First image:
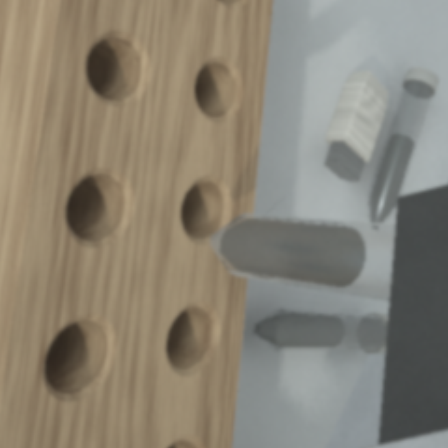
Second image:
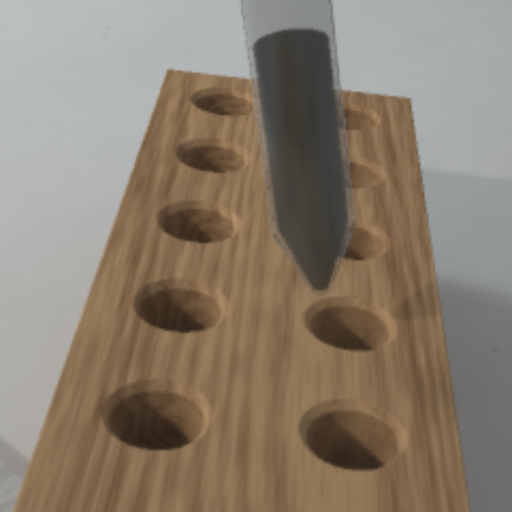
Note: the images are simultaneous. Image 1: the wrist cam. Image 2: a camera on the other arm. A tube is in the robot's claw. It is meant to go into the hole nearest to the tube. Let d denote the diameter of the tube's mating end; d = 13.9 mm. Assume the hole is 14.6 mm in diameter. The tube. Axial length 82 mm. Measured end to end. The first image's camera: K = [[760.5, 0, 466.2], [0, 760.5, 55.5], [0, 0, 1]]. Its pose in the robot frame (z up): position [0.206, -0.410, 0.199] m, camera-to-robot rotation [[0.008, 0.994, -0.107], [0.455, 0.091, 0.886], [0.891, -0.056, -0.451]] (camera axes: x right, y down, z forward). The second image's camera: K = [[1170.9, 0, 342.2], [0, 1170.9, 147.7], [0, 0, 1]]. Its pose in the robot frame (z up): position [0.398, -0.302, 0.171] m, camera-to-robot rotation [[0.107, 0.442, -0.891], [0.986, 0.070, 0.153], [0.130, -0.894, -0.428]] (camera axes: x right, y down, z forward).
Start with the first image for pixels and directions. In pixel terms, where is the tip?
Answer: (216, 241)
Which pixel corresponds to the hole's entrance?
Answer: (207, 209)
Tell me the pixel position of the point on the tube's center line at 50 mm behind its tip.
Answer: (359, 258)
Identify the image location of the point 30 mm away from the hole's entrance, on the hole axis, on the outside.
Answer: (301, 214)
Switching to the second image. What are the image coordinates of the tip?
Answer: (320, 289)
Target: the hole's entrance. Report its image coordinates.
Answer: (350, 322)
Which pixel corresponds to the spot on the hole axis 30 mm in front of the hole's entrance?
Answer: (374, 175)
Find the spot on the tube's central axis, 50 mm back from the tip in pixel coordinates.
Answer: (287, 14)
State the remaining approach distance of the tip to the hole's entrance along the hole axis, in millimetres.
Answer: 11 mm
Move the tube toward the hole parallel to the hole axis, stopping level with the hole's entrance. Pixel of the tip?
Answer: (313, 341)
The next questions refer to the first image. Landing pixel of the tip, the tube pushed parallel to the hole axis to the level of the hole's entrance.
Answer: (183, 238)
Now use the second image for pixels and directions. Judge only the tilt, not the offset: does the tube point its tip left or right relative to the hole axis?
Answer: Right
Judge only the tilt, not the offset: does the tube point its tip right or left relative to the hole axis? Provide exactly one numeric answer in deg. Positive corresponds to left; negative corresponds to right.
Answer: -12.8
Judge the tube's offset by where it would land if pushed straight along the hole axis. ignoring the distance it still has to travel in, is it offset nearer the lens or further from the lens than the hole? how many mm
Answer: nearer the lens, 7 mm
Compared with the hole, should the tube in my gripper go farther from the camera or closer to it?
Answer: It should go farther from the camera.
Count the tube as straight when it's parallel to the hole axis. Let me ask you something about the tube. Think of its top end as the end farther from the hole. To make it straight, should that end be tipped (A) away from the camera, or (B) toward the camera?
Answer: A
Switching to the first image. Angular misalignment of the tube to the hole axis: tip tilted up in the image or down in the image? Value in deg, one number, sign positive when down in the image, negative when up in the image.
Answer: -1.2
